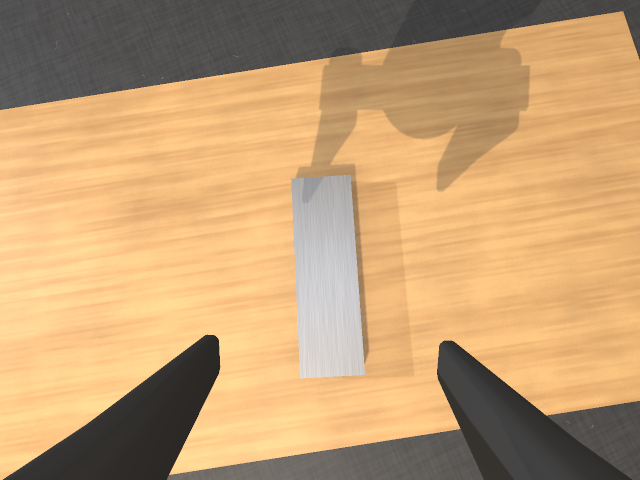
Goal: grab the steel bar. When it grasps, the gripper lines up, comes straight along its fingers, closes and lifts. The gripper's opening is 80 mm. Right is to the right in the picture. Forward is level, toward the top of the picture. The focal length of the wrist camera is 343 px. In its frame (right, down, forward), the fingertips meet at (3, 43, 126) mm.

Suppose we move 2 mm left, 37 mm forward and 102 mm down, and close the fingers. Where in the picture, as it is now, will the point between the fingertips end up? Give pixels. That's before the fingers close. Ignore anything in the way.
(325, 273)

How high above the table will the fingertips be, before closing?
12 mm

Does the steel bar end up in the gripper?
Yes

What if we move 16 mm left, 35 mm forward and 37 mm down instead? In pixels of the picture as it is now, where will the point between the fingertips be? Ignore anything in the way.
(295, 267)

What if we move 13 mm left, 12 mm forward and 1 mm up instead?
(293, 322)

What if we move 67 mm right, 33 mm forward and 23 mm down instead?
(479, 269)

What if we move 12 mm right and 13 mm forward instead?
(359, 320)

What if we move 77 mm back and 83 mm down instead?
(328, 470)

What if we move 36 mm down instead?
(328, 342)

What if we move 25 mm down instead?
(328, 346)

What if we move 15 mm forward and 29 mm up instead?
(327, 321)
